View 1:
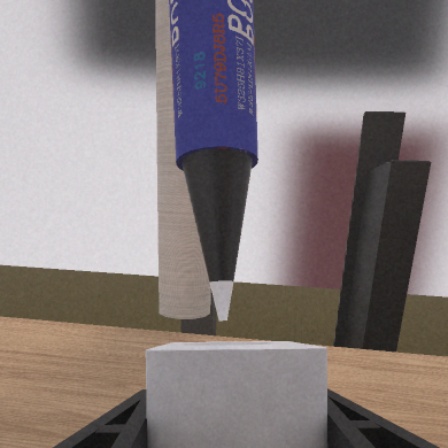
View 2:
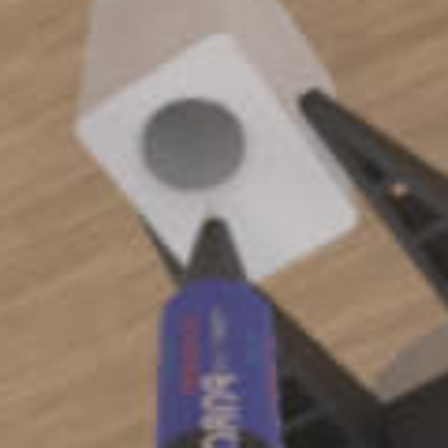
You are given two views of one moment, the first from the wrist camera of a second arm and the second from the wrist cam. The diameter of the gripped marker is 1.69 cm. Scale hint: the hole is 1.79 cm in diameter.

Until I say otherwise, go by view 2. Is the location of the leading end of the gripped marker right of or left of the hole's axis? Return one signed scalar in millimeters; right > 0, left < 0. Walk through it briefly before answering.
Leading end at (213, 201), hole at (193, 150)
Gap along the axis ≈ 5.1 mm
Pushed straight in, it lands at (213, 186)
Its miss has a component of 19.6 px right
Scale that way ≈ 5.94 px/mm
Offset = 19.6 / 5.94 = 3.3 mm
Answer: 3.3
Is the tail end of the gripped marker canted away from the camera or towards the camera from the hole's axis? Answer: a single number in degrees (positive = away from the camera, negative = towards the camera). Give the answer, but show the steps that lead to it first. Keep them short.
If it were straight, the gripped marker would be seen about 32° from end-on
It's seen about 34° from end-on
Its tail end leans 34 - 32 = 2° away from the camera, so its leading end points towards the camera
Answer: 2
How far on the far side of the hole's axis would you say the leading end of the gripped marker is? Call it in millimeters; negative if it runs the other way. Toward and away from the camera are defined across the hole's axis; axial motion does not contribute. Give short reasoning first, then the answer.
View 2: leading end at (213, 201), hole at (193, 150)
View 1: leading end at (223, 320), hole at (227, 343)
Let g be the gap along the axis, d the offset away from view 2's camera, and s the offset to the right in view 2
s ≈ 3.3 mm
In view 2 it looks 8.4 mm out along the axis: 0.49 g + 0.87 d - 0.01 s = 8.4
In view 1 it looks 4.8 mm out along the axis: 1.0 g - 0.03 d - 0.02 s = 4.8
Solving: g = 5.1 mm, d = 6.8 mm
Answer: 6.8
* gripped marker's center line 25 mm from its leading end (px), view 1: (218, 199)
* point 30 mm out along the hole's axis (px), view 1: (225, 211)
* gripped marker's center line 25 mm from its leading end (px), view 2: (215, 294)
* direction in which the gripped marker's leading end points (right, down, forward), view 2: [0.02, -0.63, 0.77]
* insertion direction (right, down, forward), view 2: [0.02, -0.60, 0.80]
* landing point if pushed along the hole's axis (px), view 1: (223, 344)
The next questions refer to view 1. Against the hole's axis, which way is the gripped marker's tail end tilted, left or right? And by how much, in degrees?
1° left
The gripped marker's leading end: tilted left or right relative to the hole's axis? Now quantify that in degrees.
1° right
